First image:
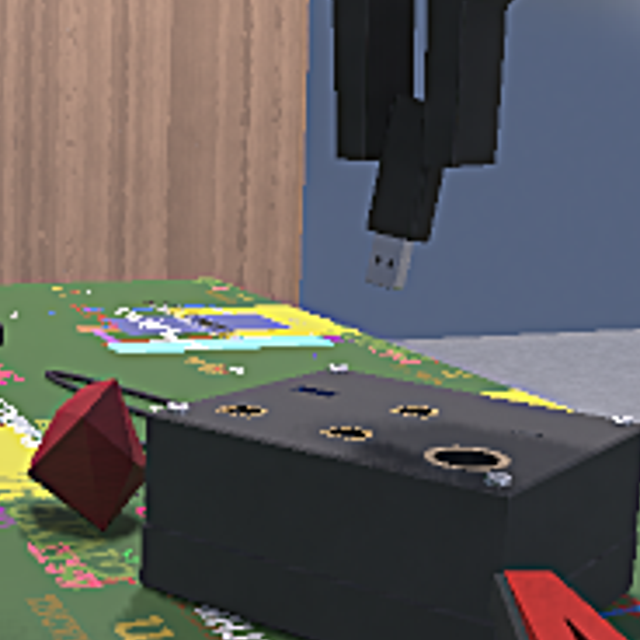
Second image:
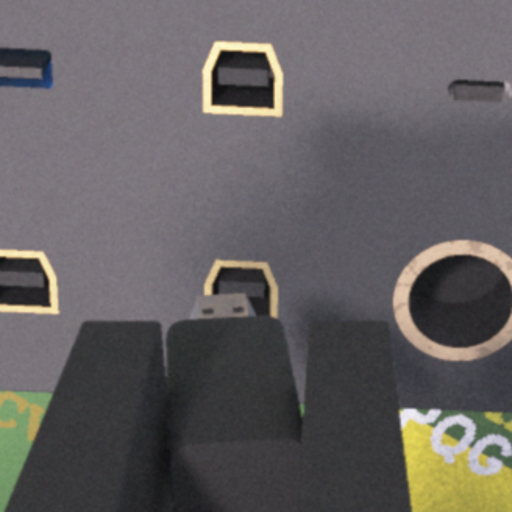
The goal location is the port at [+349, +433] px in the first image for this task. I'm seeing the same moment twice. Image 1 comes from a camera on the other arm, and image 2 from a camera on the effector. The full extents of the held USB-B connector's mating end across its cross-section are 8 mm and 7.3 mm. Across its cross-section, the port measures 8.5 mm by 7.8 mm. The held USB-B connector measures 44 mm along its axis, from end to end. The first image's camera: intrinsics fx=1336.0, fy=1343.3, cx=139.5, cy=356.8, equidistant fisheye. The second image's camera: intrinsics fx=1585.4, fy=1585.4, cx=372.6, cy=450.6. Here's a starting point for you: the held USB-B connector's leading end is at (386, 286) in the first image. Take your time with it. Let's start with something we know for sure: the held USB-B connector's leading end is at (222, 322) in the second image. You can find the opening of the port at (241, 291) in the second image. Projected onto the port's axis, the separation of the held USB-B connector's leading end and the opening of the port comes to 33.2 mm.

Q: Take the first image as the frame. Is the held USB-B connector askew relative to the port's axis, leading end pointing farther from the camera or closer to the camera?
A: closer
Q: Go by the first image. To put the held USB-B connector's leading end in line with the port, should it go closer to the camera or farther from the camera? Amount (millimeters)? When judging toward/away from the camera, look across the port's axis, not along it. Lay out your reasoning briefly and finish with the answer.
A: The first image: leading end at (386, 286), port at (349, 433)
The second image: leading end at (222, 322), port at (241, 291)
Let g be the gap along the axis, d the offset away from the first image's camera, and s the offset to the right in the first image
s ≈ 6.8 mm
In the first image it looks 34.8 mm out along the axis: 0.97 g + 0.24 d = 34.8
In the second image it looks 4.0 mm out along the axis: 0.46 g - 0.69 d - 0.56 s = 4.0
Solving: g = 33.2 mm, d = 10.8 mm
Answer: 10.8 mm closer
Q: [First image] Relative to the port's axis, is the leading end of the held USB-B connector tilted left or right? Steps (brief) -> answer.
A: Leading end at (386, 286)
30 mm back along its center line: (413, 161)
If it were straight, that would be at (392, 158)
The difference has a component of 21.2 px right
At about 4.26 px/mm, that's 21.2 / 4.26 = 5.0 mm
Its back end leans asin(5.0 / 30) = 10° that way, so its leading end points left
Answer: left
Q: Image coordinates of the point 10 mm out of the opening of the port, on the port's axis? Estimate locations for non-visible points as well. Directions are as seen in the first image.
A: (351, 391)
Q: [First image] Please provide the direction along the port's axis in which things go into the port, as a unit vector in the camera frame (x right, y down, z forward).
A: [-0.02, 0.98, 0.19]
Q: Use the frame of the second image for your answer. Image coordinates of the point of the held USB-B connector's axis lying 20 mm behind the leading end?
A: (230, 389)
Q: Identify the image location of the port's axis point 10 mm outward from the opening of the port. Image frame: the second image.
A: (236, 325)
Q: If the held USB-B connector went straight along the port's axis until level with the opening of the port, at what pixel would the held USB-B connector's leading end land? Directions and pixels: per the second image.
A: (241, 207)
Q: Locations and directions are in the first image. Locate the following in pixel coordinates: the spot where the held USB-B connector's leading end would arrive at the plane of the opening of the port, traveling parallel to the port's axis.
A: (378, 423)
